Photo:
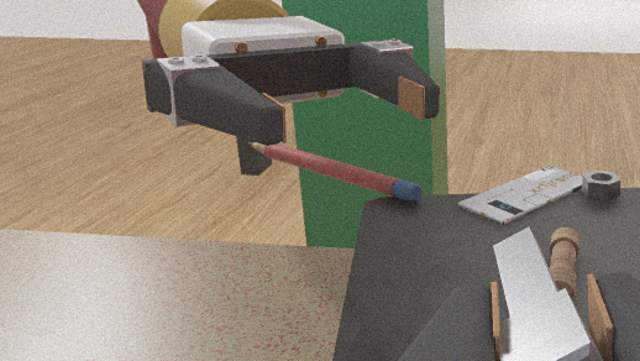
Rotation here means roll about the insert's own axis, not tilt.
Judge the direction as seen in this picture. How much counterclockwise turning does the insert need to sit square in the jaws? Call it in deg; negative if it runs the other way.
-23
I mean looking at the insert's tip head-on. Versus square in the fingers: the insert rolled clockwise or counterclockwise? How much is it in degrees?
Clockwise, 23 degrees
